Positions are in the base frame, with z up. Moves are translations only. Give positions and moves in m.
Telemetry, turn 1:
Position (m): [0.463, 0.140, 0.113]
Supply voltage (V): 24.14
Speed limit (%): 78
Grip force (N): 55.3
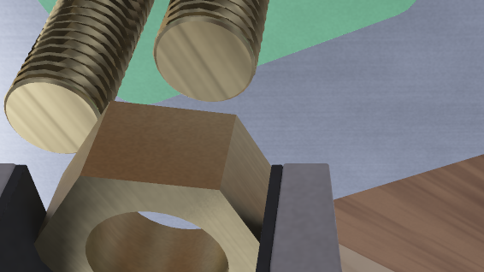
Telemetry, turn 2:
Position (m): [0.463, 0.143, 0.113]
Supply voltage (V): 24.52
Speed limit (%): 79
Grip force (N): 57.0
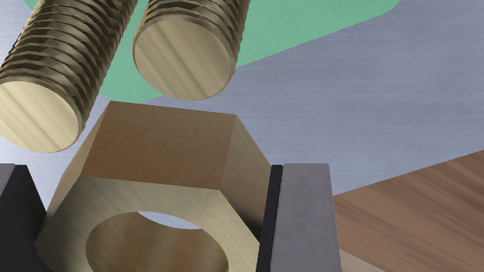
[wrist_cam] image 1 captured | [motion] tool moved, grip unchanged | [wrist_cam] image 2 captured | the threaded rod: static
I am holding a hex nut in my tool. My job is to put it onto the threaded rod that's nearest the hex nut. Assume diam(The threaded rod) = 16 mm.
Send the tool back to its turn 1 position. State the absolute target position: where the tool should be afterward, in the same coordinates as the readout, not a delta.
[0.463, 0.140, 0.113]
